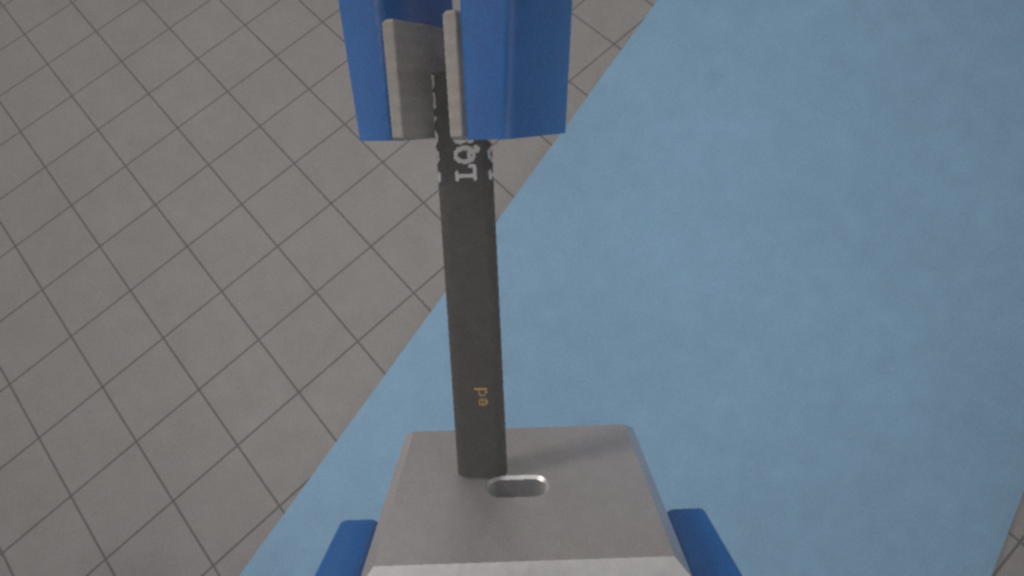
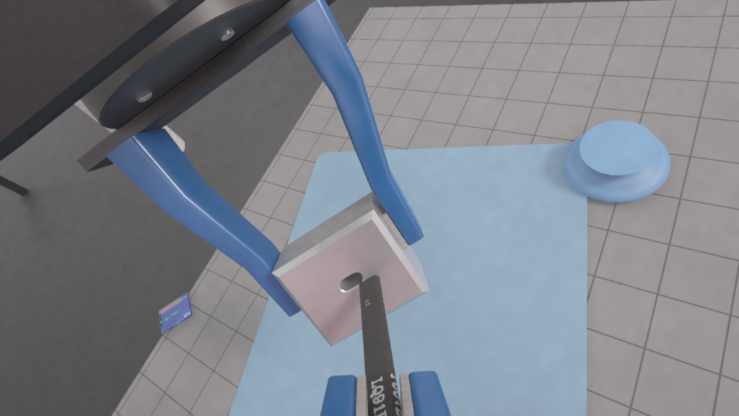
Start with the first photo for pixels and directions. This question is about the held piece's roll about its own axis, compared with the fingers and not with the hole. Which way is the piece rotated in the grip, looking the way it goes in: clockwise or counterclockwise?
counterclockwise
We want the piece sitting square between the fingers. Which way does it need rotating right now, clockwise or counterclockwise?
It needs rotating clockwise, by 28°.
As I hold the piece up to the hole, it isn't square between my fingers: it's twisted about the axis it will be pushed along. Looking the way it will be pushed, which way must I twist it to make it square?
Clockwise
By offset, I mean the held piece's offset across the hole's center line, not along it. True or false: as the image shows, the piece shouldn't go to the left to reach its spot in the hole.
True
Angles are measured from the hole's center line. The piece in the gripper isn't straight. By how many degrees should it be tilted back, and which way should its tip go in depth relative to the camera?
5°, tip away from the camera
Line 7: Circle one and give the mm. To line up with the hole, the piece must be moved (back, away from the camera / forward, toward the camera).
Forward, toward the camera, 3.9 mm
